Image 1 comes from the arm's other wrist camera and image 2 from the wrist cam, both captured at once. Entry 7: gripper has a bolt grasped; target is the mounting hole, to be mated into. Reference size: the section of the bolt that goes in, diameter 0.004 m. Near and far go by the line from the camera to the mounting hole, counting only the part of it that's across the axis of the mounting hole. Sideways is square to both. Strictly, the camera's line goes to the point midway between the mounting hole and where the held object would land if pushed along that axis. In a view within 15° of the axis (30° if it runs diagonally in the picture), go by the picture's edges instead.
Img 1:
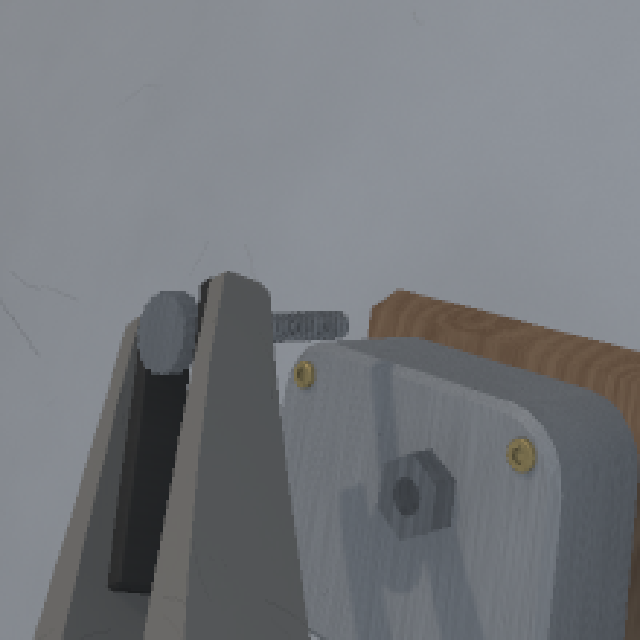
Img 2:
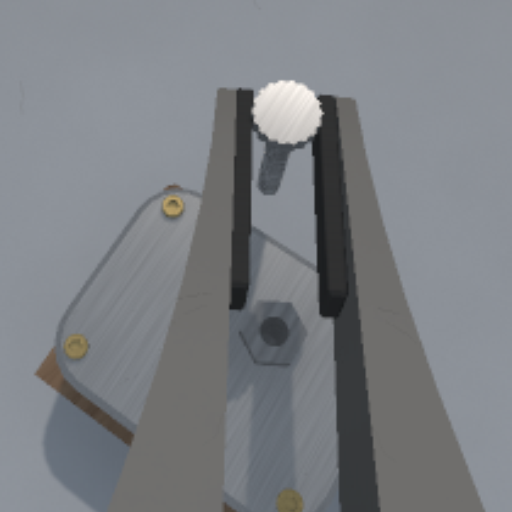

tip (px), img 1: (340, 325)
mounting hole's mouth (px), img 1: (406, 496)
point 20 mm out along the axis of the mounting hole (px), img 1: (301, 523)
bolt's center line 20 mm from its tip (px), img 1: (236, 329)
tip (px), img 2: (268, 185)
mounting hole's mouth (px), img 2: (274, 331)
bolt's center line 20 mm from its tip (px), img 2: (278, 143)
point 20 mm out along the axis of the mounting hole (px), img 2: (286, 311)
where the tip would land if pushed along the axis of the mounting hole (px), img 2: (266, 191)
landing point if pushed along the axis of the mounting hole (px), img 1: (357, 324)
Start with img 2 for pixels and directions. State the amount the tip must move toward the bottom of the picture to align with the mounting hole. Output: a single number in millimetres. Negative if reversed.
23.8
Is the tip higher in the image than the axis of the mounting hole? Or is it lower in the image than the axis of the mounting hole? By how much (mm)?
23.8 mm higher
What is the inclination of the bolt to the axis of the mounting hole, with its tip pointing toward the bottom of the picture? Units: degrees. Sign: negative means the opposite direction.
0
